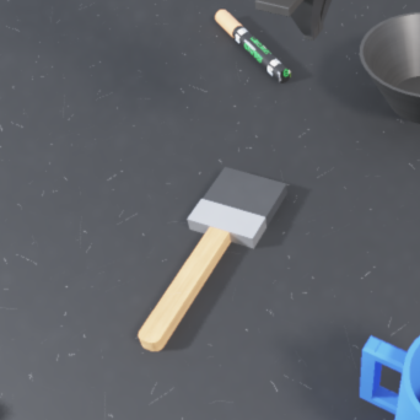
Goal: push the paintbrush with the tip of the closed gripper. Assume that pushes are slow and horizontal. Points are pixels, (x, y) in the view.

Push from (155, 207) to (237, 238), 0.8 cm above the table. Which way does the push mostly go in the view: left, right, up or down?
right

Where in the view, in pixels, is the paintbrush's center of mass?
(220, 233)

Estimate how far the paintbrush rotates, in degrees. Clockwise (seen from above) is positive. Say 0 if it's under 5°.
0
